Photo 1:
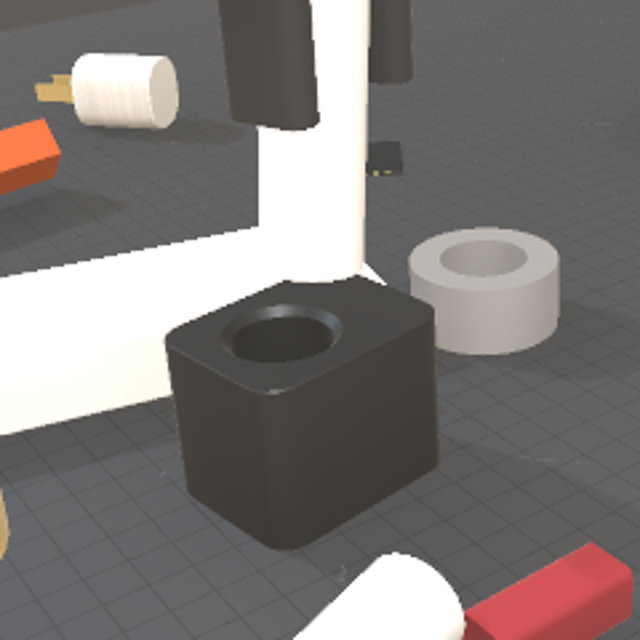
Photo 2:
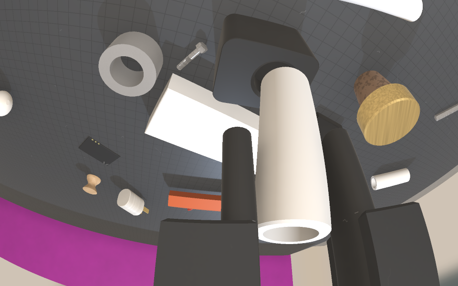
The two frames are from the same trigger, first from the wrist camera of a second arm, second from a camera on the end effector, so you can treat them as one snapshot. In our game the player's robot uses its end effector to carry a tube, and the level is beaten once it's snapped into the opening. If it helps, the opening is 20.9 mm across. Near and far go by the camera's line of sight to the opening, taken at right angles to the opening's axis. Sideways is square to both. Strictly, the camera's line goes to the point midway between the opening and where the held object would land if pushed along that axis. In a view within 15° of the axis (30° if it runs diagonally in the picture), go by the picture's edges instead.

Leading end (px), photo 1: [311, 264]
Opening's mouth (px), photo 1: [281, 332]
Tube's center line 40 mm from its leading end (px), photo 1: [313, 51]
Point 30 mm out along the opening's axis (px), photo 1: [267, 191]
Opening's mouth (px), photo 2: [275, 81]
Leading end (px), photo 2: [285, 87]
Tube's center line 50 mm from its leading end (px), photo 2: [291, 206]
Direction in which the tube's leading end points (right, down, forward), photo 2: [0.13, -0.77, 0.63]
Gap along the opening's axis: 1.69 cm
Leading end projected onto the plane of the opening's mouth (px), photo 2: [278, 66]
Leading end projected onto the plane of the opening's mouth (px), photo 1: [317, 343]
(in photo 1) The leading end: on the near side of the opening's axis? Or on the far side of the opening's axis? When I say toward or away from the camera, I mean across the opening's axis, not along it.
Near side
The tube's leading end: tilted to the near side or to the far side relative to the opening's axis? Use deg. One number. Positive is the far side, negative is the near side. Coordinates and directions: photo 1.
-6
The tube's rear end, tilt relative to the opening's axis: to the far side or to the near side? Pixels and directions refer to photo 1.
Far side
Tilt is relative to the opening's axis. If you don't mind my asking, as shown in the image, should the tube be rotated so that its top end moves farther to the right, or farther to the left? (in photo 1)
Its top end should move 5° farther to the left.
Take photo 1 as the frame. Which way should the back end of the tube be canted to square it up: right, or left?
It should be canted left.
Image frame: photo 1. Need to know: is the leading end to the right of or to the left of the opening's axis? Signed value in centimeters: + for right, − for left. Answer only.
0.70
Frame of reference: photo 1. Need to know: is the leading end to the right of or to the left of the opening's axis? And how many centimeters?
Right, 0.70 cm
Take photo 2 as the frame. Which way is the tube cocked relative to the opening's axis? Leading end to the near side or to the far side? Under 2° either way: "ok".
Far side
